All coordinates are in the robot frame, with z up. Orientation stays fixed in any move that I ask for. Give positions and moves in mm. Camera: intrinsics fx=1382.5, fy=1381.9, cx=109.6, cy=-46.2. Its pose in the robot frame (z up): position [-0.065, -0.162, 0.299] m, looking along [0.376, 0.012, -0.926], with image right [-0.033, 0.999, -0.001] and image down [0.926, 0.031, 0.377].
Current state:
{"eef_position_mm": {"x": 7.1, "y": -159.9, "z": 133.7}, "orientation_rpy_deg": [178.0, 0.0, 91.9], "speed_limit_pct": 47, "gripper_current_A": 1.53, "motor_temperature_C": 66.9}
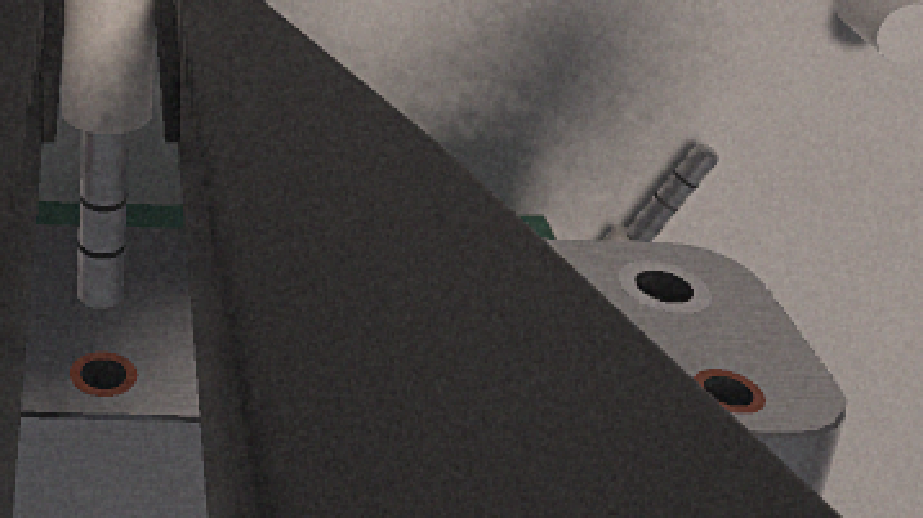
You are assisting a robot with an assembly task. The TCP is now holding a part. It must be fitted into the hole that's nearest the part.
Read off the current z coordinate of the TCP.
133.7

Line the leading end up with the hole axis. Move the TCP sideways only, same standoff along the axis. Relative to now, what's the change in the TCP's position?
{"x": 0.0, "y": 1.0, "z": -4.3}

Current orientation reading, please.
[178.0, 0.0, 91.9]
